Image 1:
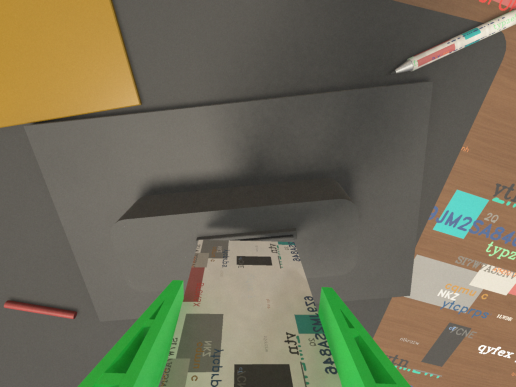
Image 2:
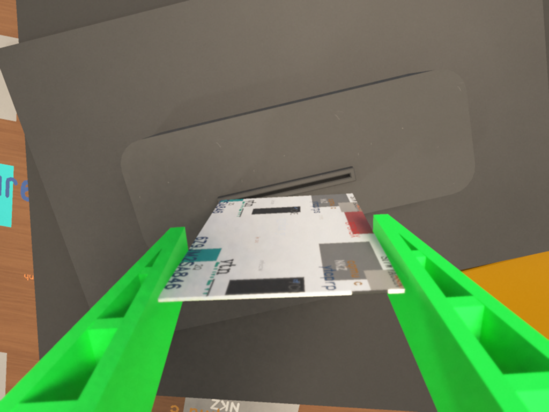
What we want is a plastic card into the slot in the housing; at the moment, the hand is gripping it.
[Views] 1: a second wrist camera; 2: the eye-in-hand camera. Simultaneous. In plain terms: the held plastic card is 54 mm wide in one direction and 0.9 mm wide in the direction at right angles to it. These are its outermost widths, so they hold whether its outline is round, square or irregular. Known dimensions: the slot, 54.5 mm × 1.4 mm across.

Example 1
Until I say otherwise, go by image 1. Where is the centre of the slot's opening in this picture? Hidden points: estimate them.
(246, 240)
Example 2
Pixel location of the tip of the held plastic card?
(247, 241)
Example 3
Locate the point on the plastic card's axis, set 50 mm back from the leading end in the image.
(249, 304)
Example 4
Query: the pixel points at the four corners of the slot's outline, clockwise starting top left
(201, 243), (291, 234), (291, 237), (202, 245)
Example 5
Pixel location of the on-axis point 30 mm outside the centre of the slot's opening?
(244, 271)
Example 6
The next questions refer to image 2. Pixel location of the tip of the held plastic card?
(285, 197)
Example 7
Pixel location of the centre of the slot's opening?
(286, 190)
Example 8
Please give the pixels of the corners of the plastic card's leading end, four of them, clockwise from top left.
(223, 199), (348, 193), (348, 195), (224, 202)
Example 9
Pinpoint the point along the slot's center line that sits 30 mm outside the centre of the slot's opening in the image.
(289, 208)
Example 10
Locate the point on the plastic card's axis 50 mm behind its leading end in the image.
(283, 239)
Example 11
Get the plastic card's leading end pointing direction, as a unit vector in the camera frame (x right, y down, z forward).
[0.04, -0.27, 0.96]
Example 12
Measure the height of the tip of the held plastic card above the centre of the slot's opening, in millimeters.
4.9 mm
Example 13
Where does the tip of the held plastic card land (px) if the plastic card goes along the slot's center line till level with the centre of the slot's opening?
(285, 195)
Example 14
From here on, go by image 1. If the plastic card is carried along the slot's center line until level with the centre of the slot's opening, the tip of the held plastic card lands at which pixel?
(247, 237)
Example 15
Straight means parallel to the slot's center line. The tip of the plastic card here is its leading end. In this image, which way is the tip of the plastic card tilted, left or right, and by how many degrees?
Left, 3 degrees
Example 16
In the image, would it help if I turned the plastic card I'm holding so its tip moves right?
Yes
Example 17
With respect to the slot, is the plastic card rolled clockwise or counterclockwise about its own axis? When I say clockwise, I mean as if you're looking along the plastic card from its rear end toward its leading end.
clockwise
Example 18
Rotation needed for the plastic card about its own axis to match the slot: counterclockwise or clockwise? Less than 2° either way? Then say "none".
counterclockwise
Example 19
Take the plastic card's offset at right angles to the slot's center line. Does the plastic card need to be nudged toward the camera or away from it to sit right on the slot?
Away from it
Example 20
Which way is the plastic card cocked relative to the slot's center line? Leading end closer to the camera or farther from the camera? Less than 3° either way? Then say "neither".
neither
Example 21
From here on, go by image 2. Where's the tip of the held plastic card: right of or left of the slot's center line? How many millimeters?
left, 0.3 mm
